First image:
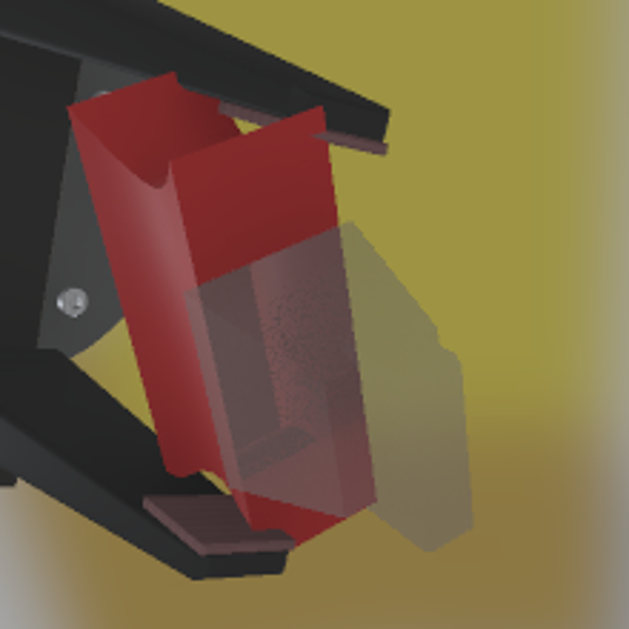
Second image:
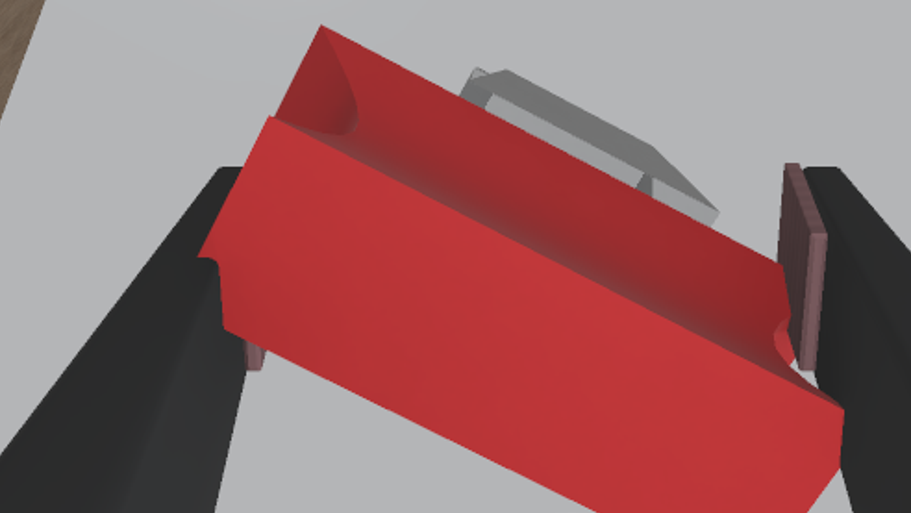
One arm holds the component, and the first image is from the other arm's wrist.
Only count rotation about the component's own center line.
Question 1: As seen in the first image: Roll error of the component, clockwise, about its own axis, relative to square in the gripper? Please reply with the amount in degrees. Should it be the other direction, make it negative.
-28

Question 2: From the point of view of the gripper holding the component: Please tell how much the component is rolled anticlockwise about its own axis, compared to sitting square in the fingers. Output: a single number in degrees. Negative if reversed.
-28

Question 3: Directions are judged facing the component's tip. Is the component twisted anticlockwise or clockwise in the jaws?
anticlockwise
